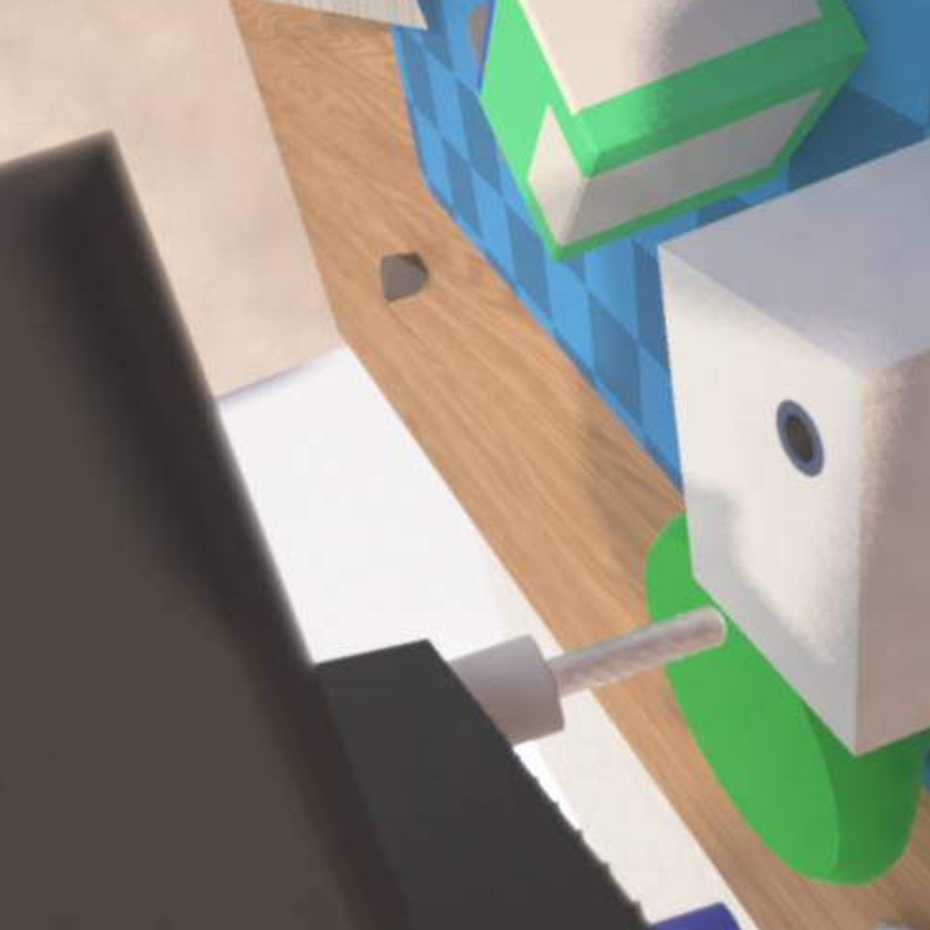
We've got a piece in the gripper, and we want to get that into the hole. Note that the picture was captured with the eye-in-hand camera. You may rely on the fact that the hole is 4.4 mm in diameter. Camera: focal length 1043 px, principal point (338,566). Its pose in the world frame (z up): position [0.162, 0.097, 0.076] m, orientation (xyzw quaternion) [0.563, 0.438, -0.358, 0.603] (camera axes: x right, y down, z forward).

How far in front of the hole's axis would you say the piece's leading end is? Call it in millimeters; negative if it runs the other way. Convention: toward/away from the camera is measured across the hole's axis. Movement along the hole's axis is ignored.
-14.3
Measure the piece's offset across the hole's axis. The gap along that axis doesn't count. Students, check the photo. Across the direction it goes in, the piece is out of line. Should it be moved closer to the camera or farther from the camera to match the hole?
Closer
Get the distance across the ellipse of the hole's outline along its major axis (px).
51 px
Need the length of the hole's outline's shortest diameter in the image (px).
24 px
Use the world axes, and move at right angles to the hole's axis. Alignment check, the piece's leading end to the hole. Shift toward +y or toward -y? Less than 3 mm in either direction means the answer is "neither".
+y
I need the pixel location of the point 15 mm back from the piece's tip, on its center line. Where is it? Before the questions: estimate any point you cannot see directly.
(574,672)
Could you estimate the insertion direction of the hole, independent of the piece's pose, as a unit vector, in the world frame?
[0.00, 0.00, -1.00]
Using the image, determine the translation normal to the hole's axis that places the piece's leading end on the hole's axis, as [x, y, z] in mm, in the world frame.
[-16.0, 10.8, 0.0]
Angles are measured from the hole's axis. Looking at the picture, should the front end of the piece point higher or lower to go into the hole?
higher
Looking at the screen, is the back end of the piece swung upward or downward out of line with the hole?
upward
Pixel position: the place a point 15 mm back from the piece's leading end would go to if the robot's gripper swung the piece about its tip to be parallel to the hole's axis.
(577,679)
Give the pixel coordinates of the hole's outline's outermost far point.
(789,444)
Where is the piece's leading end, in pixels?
(719,622)
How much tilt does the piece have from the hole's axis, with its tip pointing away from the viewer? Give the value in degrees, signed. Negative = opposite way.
-1
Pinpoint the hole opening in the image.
(799,438)
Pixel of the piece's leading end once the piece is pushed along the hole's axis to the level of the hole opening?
(794,593)
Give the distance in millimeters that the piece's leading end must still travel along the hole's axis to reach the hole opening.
7.9 mm
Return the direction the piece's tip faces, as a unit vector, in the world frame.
[0.05, 0.02, -1.00]
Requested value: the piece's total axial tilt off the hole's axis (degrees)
3°
